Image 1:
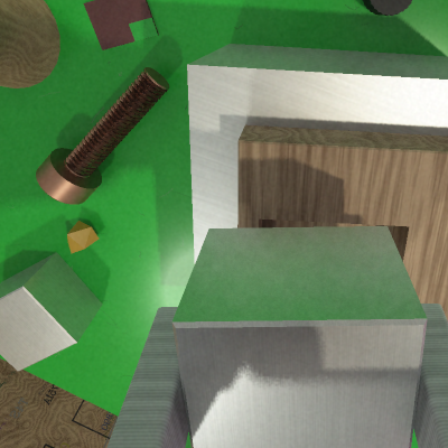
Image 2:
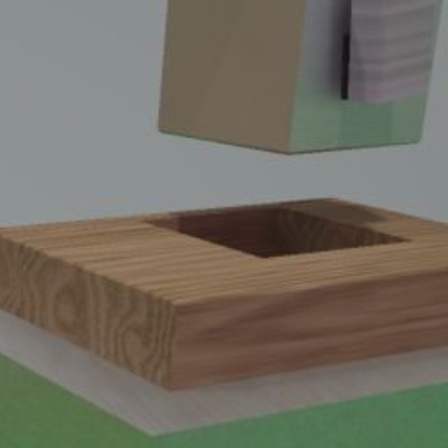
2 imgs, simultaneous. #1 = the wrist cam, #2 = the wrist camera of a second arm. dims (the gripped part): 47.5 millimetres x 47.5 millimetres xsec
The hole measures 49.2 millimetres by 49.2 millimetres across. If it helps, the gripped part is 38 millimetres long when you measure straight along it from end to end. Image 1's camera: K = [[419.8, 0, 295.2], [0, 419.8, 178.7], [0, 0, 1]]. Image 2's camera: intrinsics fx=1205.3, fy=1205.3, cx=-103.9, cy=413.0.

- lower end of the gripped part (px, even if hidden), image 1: (299, 298)
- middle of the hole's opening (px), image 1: (327, 285)
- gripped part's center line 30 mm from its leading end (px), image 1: (300, 384)
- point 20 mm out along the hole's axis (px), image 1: (332, 325)
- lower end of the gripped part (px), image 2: (285, 138)
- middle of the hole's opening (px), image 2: (272, 230)
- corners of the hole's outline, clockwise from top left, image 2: (138, 220), (279, 207), (415, 241), (263, 258)
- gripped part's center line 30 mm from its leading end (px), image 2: (299, 19)
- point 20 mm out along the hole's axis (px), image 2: (281, 153)
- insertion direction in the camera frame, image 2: [-0.01, 0.94, 0.35]
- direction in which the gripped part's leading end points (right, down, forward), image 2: [-0.01, 0.94, 0.35]
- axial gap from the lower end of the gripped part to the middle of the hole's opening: 21.9 mm
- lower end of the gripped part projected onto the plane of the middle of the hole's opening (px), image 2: (275, 219)
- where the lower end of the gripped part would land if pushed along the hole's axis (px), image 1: (298, 257)
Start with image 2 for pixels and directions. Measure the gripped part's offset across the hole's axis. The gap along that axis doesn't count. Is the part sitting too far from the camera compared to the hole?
Yes
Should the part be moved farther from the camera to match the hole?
No
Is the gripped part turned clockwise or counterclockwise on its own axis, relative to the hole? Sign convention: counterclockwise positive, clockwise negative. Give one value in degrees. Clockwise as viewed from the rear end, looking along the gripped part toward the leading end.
4
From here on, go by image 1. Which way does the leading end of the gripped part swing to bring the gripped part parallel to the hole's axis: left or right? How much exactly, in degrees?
0°
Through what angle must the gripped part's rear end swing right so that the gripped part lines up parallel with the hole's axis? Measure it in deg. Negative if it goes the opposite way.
0
